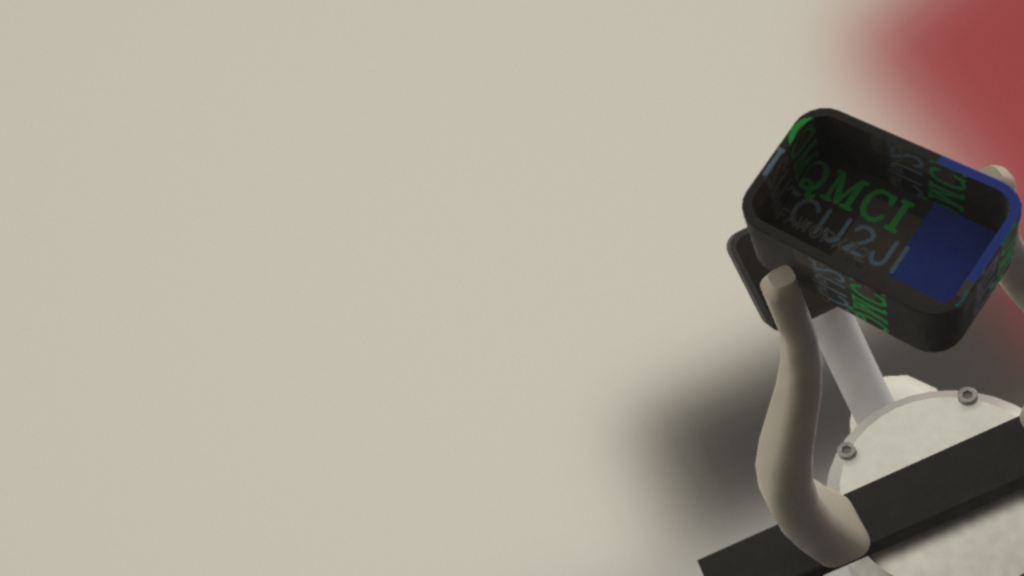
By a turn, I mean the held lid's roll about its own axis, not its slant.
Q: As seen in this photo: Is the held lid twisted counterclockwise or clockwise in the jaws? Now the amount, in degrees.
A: Counterclockwise, 31°
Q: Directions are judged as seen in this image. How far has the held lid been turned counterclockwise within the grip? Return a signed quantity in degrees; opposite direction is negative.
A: 31
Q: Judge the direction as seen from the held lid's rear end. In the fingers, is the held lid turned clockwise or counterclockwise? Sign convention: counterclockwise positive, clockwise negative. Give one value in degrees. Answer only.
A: -31
